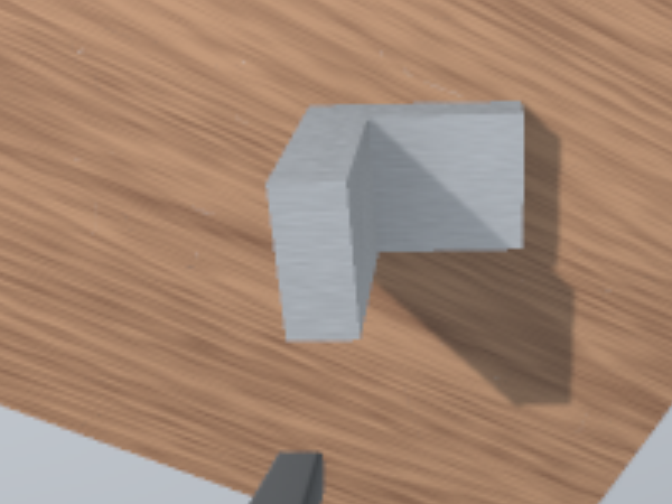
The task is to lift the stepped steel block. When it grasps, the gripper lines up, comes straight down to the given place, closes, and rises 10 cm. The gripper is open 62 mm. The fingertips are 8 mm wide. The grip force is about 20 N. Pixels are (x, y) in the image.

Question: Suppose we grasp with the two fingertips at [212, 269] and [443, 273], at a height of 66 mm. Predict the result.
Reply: The fingers miss it, and close on air.
